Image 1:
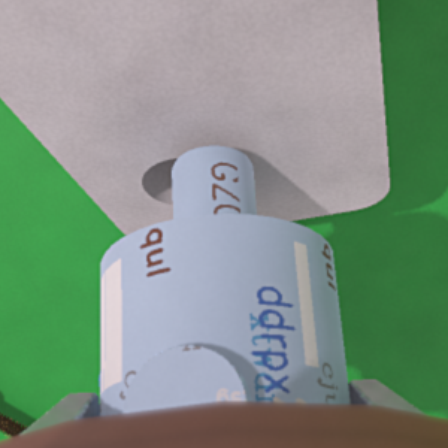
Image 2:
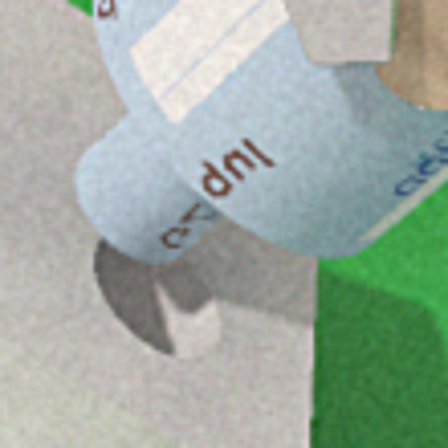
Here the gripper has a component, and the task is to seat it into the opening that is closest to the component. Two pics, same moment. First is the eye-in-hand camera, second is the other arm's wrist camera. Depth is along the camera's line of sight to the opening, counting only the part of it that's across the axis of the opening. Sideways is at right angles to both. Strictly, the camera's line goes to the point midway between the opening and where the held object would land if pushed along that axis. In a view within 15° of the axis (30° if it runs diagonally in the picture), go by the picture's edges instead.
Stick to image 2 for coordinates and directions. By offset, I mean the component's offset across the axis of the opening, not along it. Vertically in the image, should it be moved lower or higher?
Lower

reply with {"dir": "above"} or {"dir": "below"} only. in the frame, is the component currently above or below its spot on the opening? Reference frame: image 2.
{"dir": "above"}

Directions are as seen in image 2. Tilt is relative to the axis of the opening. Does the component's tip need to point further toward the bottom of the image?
Yes
